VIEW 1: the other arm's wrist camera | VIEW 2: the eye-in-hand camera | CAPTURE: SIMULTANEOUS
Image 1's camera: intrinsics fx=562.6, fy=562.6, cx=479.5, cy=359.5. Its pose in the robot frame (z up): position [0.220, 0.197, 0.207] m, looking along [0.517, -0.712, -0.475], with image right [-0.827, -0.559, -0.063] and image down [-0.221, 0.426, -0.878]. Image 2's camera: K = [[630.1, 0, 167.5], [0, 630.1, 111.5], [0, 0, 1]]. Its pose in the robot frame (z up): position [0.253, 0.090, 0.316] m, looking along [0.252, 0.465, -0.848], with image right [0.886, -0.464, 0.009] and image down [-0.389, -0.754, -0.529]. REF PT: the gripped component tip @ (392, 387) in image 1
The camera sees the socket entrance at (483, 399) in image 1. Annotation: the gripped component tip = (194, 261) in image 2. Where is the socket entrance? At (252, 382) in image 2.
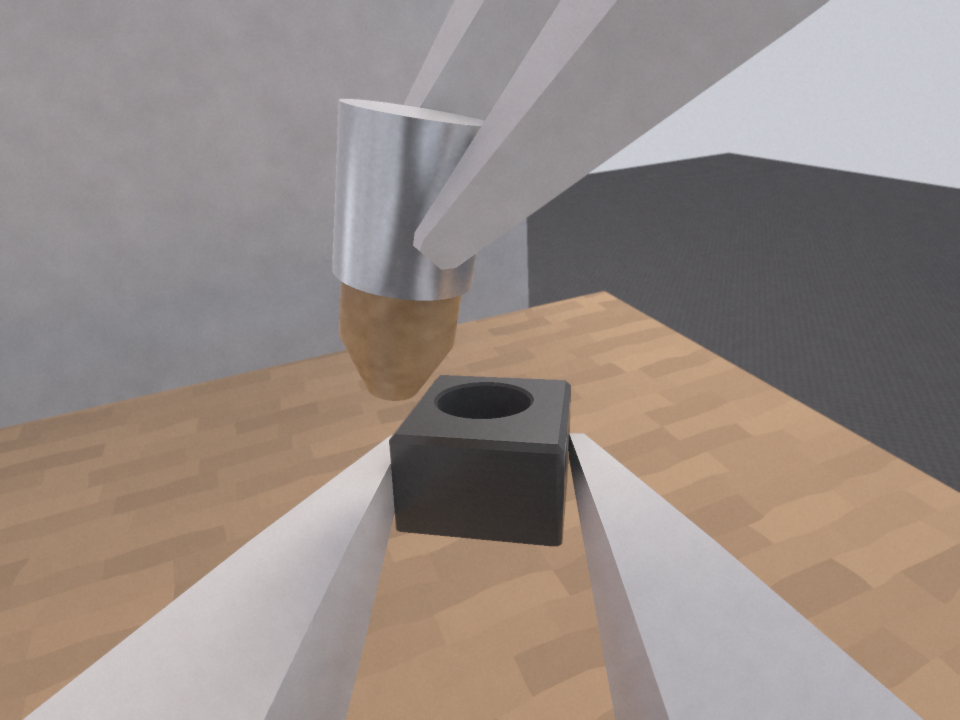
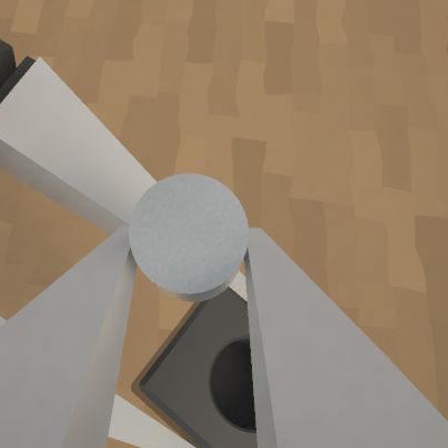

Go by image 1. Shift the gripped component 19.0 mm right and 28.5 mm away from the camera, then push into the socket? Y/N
No. Tilt the gripped component's rear end 9° left and 10° away from the camera, pivoting on its tip. Then make that move, and push it straight in.
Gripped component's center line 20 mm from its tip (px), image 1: (402, 285)
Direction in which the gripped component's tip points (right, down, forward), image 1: [-0.15, 0.88, 0.44]
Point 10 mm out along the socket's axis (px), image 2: (263, 381)
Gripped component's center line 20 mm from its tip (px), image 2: (192, 250)
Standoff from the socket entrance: 14.6 mm
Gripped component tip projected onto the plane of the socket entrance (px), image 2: (184, 271)
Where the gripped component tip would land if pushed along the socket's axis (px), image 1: (397, 458)
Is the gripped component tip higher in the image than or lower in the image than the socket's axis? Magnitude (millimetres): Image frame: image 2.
29.0 mm higher
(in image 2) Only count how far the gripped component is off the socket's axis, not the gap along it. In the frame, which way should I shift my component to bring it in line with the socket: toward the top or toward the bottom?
bottom
